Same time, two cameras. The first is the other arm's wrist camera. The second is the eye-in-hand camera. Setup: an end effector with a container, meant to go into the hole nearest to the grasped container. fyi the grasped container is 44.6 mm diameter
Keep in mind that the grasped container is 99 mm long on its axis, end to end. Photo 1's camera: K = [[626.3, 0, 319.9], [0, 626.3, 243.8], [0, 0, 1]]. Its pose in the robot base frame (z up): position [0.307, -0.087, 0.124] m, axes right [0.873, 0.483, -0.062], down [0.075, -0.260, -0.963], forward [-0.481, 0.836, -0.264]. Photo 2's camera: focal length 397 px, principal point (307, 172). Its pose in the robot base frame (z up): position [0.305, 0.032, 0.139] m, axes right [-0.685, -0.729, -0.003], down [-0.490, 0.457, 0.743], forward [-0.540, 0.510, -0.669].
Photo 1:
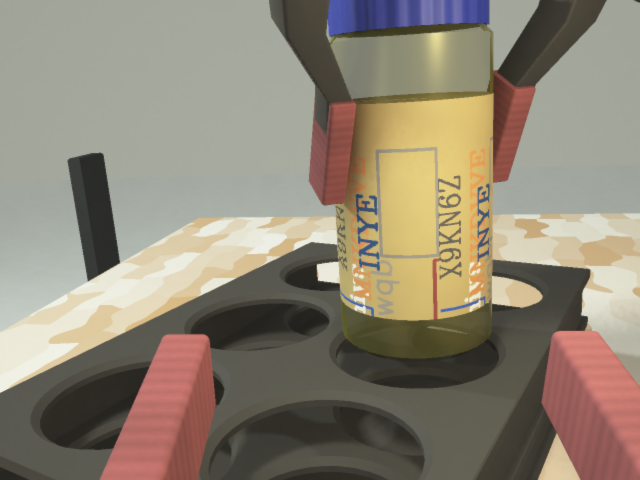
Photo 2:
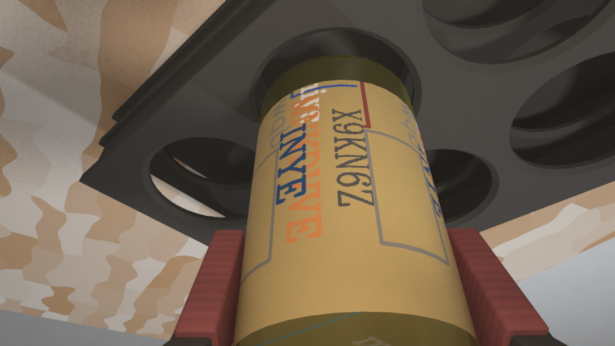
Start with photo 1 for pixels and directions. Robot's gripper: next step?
It's lined up and straight, so slide it straight in.
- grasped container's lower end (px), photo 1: (416, 331)
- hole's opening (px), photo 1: (415, 346)
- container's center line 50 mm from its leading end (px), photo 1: (411, 169)
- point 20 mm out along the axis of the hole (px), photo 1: (414, 284)
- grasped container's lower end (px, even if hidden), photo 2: (335, 116)
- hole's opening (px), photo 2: (334, 107)
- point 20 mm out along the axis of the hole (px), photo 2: (337, 152)
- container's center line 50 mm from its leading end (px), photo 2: (345, 264)
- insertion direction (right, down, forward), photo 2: [0.00, -0.74, 0.67]
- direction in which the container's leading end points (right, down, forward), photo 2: [0.00, -0.74, 0.67]
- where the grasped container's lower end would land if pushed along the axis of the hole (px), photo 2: (334, 106)
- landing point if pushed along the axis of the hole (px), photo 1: (416, 346)
